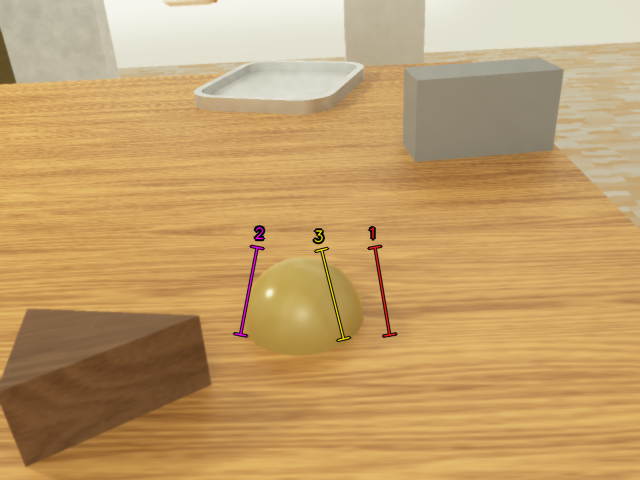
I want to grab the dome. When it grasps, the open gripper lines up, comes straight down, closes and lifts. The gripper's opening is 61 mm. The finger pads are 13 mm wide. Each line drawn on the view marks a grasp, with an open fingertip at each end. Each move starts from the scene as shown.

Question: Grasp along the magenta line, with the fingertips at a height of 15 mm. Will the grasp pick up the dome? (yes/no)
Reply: no

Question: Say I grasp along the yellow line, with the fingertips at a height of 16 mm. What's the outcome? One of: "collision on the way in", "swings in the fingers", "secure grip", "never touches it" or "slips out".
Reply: slips out
